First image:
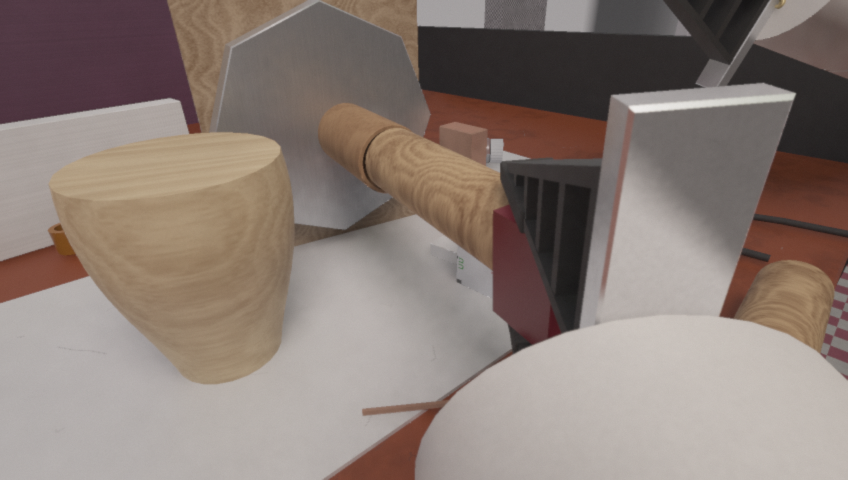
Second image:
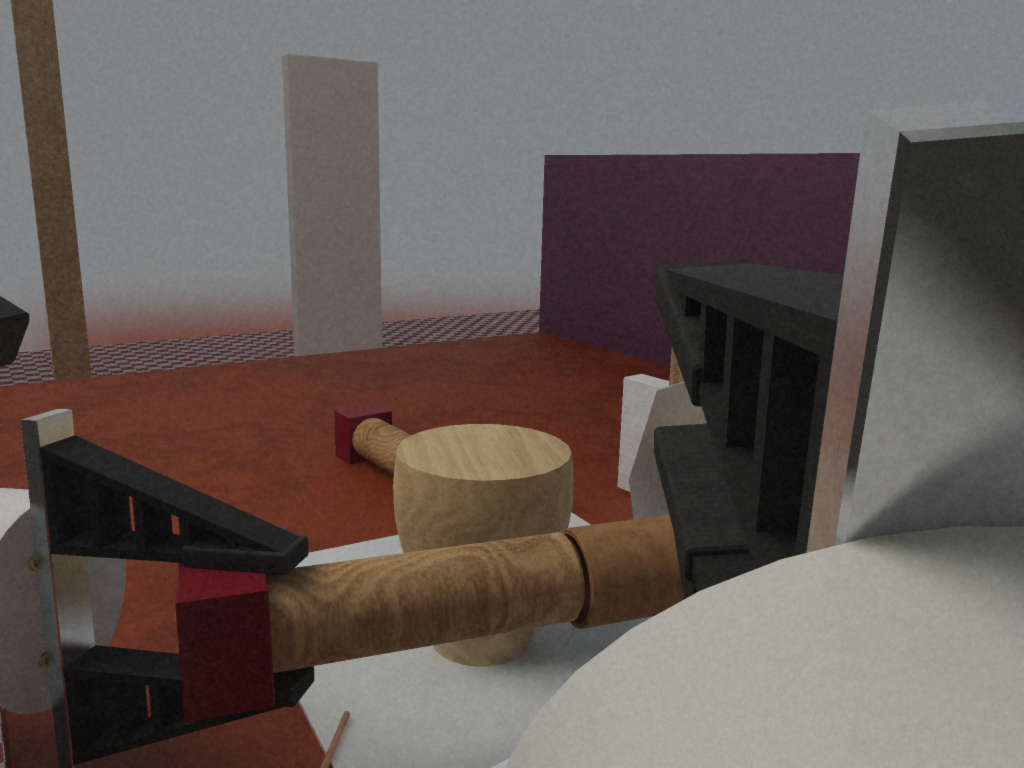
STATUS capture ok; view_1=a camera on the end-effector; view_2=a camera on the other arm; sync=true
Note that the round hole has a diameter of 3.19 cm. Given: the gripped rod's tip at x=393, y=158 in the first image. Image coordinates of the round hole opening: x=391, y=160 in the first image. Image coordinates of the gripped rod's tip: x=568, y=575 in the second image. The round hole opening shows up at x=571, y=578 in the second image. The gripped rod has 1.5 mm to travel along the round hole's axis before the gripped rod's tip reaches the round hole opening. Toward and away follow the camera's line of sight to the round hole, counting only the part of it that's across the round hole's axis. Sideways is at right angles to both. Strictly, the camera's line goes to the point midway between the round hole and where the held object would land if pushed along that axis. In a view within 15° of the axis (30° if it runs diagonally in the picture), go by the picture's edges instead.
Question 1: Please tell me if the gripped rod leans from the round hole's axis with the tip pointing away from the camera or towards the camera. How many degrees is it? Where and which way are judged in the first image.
0°
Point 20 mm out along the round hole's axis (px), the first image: x=410, y=171
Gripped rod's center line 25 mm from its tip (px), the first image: x=417, y=172
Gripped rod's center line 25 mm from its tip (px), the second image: x=502, y=585
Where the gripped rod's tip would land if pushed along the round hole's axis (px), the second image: x=571, y=575
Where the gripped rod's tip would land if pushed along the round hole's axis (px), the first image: x=391, y=157
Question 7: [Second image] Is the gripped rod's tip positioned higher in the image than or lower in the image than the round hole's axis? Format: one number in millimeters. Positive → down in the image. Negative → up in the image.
-1.0
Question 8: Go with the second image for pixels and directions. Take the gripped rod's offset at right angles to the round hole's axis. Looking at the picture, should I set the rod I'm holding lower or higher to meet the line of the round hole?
lower
